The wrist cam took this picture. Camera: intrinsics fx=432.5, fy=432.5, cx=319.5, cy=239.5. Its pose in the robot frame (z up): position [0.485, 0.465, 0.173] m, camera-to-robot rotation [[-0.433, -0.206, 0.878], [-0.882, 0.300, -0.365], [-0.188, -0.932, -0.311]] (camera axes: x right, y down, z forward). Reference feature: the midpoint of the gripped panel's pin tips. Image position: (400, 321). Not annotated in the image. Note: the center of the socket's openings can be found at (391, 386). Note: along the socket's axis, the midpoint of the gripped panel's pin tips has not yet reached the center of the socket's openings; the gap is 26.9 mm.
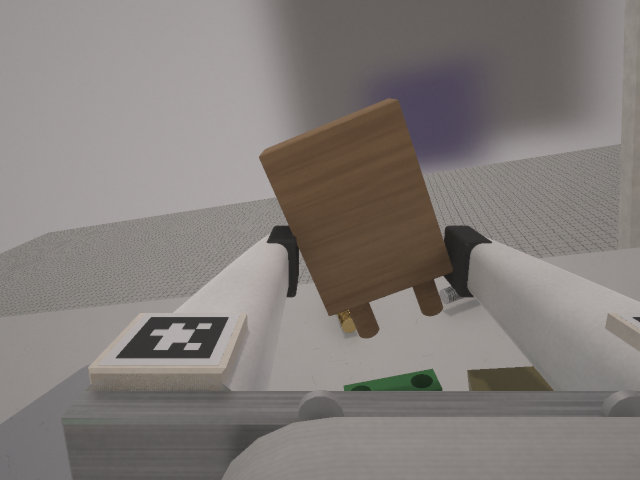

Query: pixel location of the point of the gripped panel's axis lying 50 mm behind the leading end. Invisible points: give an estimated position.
(350, 188)
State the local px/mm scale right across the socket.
2.7
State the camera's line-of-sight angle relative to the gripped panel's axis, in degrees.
58°
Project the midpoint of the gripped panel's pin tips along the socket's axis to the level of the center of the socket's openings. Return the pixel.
(410, 386)
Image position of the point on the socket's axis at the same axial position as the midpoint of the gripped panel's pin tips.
(380, 322)
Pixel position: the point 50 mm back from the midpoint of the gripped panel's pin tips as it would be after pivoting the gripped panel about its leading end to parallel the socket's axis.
(379, 179)
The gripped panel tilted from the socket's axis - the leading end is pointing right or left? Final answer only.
right
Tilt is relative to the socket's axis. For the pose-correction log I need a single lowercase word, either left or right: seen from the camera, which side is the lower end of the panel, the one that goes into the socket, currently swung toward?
right
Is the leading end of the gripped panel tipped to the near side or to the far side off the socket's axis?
far side
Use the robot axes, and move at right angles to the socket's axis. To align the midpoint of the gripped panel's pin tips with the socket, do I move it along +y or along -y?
+y
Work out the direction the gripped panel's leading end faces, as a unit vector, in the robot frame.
[-0.07, -0.18, -0.98]
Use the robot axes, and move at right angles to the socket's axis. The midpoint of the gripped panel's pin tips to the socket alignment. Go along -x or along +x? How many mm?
+x, 4.5 mm
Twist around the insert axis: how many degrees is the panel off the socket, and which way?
2°, clockwise
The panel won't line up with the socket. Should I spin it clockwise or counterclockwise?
Spin it 2° counterclockwise.
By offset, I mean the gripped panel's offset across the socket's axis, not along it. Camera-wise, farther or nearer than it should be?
Nearer
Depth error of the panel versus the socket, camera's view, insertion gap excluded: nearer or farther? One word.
nearer
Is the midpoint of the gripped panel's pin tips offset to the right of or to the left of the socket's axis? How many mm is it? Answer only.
right, 7.0 mm
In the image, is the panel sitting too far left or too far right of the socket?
Right
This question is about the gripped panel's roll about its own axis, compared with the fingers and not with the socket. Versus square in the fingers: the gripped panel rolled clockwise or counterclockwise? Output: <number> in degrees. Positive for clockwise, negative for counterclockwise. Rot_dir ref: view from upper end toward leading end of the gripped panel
-1
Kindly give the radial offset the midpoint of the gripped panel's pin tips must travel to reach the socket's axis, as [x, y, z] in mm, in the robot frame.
[4.5, 5.5, 0.0]
